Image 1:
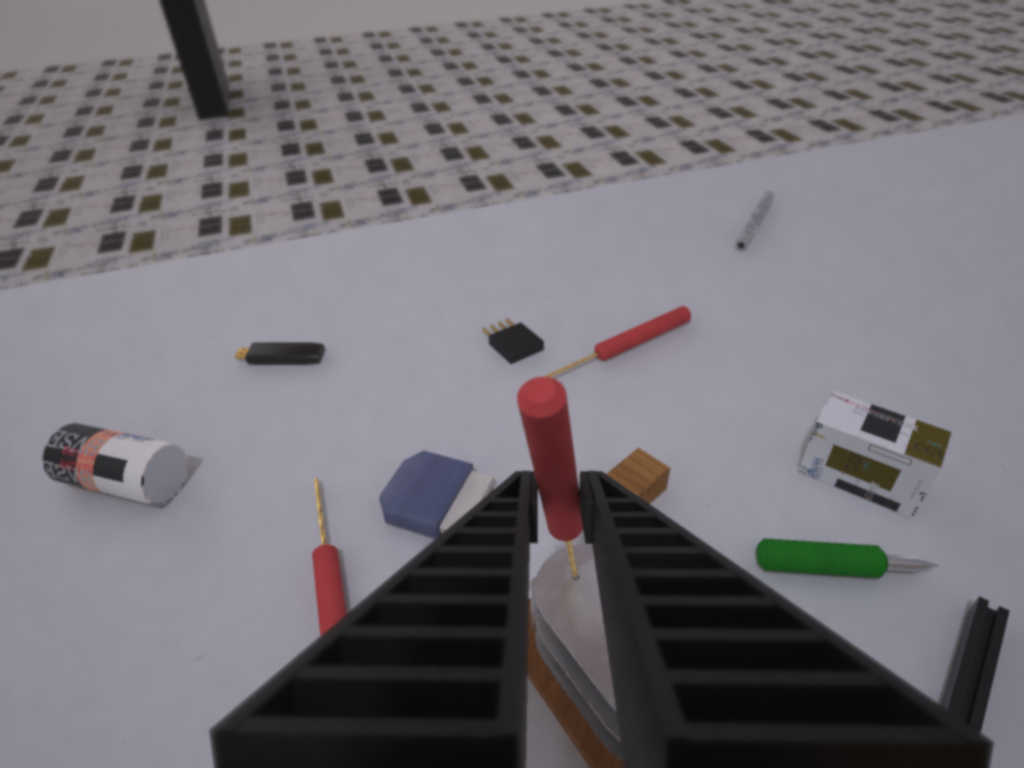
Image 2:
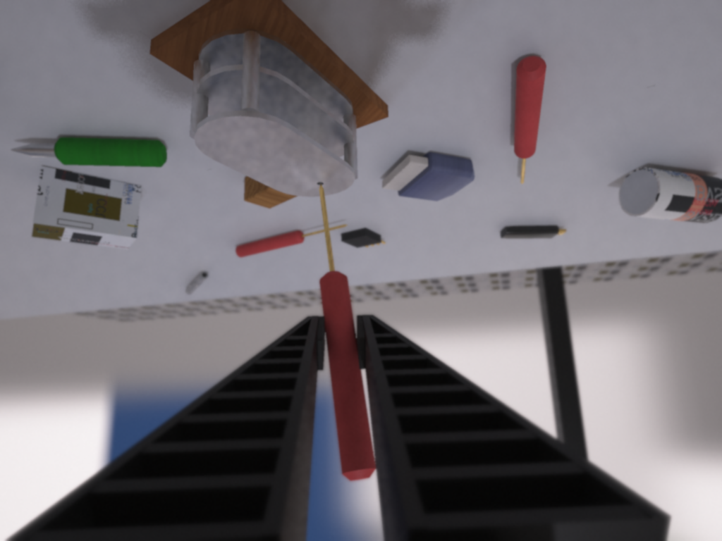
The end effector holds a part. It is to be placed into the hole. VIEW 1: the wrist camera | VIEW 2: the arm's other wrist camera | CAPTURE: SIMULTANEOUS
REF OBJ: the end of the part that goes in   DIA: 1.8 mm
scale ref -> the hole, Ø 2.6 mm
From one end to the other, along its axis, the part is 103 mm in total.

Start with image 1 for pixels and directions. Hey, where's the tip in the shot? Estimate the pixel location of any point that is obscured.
(575, 577)
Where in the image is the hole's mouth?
(575, 577)
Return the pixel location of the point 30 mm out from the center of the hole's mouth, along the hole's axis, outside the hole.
(579, 516)
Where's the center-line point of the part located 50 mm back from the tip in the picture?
(562, 509)
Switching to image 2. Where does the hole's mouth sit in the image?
(320, 183)
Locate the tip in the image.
(320, 183)
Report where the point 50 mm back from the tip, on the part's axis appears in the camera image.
(336, 304)
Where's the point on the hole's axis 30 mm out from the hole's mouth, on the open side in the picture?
(321, 260)
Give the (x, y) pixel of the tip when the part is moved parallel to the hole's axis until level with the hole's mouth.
(320, 183)
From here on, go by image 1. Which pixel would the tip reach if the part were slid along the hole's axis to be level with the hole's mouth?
(575, 577)
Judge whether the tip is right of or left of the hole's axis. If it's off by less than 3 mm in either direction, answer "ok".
ok
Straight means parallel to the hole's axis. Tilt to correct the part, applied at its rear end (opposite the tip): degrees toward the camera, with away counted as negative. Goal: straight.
-15°
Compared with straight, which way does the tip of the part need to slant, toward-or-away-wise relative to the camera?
Toward the camera
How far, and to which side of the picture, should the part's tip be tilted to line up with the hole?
5° to the left
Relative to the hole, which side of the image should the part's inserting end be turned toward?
Left
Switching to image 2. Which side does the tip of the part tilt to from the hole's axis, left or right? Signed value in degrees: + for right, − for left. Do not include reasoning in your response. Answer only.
-6
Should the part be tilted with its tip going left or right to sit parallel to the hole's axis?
Right
